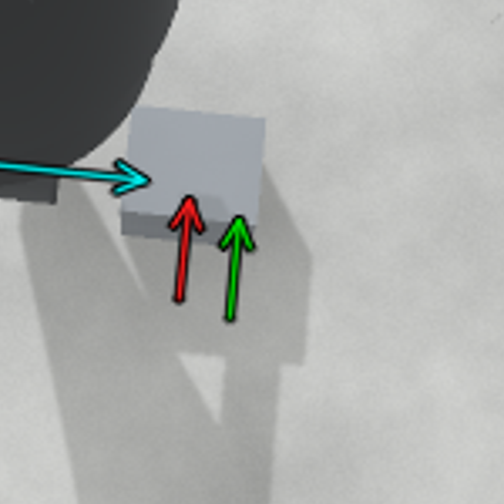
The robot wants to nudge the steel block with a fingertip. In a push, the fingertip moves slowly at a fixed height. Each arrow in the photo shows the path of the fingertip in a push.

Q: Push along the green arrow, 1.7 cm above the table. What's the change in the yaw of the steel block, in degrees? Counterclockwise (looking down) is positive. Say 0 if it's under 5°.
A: 23
